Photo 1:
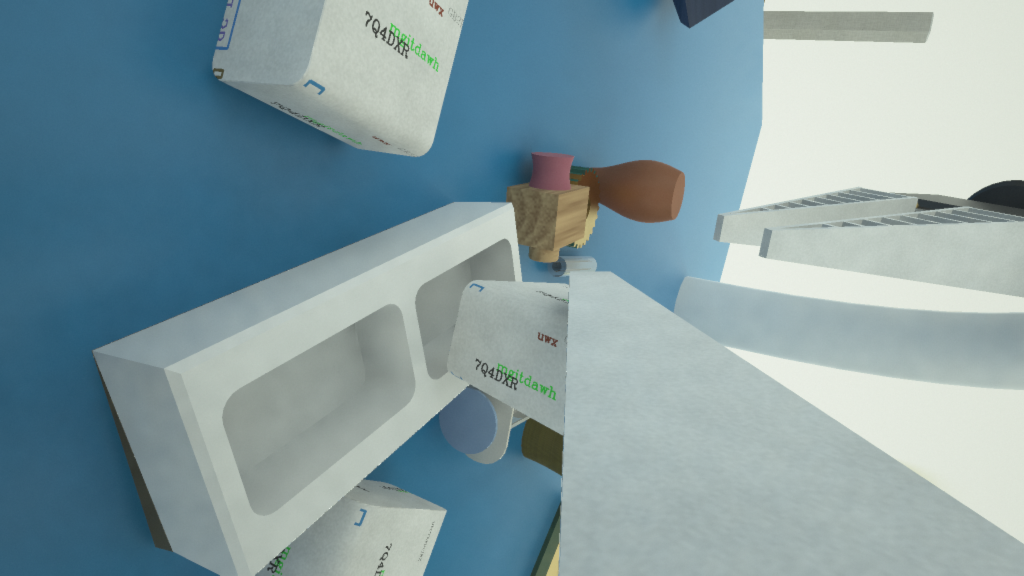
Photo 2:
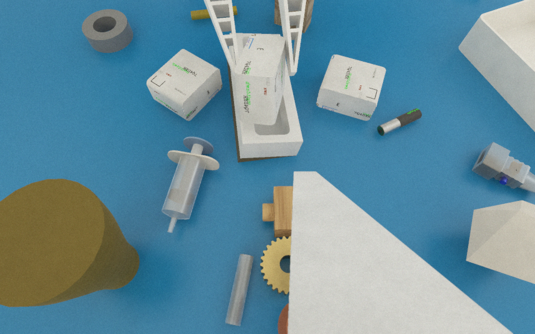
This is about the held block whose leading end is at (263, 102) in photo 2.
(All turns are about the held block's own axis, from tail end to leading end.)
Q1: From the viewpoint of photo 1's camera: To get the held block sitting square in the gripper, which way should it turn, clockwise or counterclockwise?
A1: counterclockwise

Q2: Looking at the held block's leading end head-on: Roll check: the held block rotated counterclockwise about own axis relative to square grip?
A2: yes

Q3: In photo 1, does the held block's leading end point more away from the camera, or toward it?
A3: away
